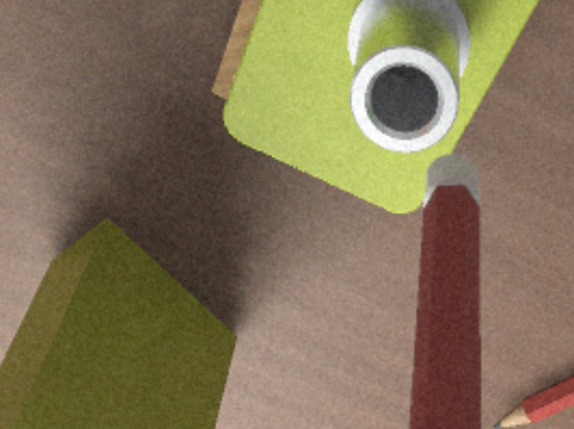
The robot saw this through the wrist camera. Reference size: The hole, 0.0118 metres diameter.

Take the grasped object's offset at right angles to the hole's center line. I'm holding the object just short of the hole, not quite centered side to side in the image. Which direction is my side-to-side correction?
Leftward.
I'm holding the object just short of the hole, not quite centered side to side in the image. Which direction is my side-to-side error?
Rightward.
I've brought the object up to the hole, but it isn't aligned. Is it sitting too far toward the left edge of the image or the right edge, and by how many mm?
The right edge, 8.7 mm
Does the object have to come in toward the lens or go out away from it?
in
